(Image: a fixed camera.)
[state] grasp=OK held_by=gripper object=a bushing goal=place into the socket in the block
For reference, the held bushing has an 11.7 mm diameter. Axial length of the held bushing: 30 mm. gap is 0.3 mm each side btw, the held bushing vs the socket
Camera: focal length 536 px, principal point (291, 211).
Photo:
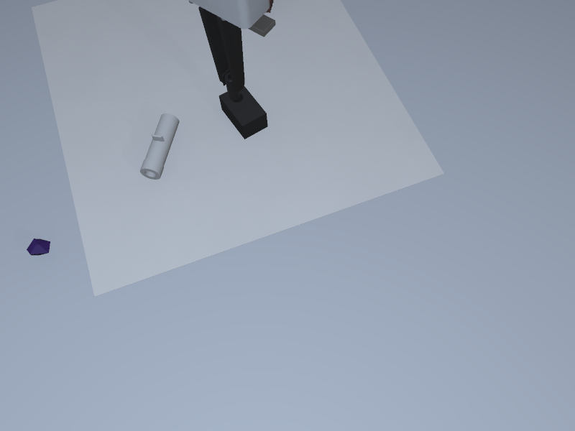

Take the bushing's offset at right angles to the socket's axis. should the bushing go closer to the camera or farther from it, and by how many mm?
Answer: closer to the camera, 2.8 mm
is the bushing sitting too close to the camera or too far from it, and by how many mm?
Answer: too far from the camera, 2.8 mm
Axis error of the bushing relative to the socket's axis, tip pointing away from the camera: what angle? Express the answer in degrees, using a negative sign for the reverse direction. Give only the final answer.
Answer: 1.2
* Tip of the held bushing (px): (234, 95)
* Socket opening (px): (237, 97)
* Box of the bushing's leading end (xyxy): [228, 91, 239, 100]
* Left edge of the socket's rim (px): (231, 98)
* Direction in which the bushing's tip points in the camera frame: [0.01, 0.44, 0.90]
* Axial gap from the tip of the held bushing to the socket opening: 0.3 mm
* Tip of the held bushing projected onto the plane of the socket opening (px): (234, 96)
